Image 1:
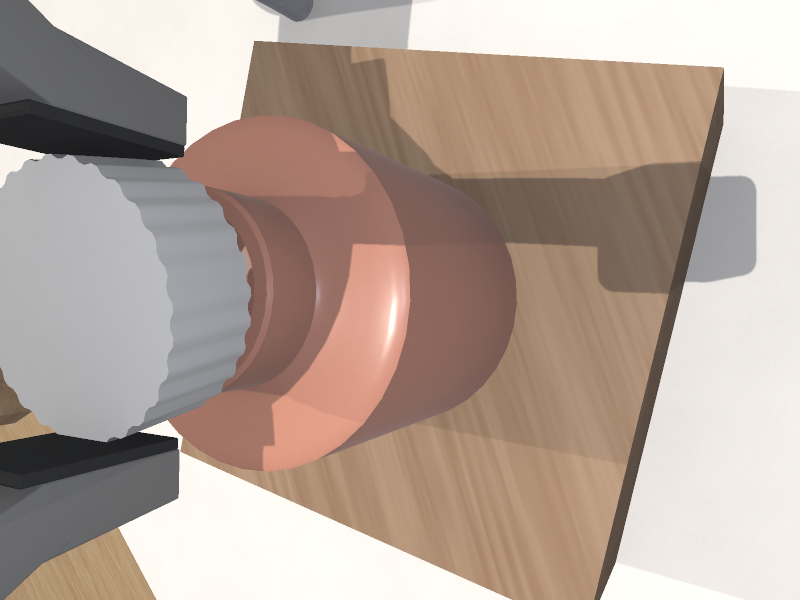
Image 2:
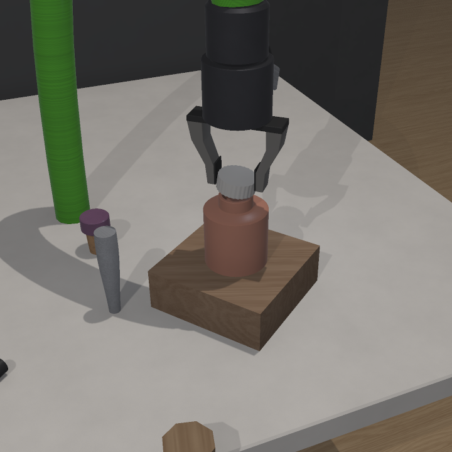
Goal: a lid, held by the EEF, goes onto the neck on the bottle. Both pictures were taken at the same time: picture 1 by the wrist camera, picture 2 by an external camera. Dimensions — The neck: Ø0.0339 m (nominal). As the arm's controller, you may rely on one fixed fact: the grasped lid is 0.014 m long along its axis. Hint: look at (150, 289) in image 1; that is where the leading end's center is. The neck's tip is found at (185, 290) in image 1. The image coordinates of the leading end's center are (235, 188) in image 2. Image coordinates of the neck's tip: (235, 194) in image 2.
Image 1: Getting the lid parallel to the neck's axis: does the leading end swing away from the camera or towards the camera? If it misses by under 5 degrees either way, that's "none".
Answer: none
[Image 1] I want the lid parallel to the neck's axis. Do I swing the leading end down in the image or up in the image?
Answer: down
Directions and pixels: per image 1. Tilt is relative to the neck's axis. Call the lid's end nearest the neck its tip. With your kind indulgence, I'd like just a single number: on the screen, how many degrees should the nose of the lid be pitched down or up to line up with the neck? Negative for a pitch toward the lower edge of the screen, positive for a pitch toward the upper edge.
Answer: -9°
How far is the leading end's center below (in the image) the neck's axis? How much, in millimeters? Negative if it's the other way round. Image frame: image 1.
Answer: 0.0
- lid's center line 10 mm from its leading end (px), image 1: (92, 298)
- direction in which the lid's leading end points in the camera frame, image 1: [0.45, -0.14, 0.88]
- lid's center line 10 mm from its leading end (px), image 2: (237, 179)
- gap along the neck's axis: 6.9 mm
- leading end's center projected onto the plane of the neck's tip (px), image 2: (235, 194)
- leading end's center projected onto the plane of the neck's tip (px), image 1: (184, 290)
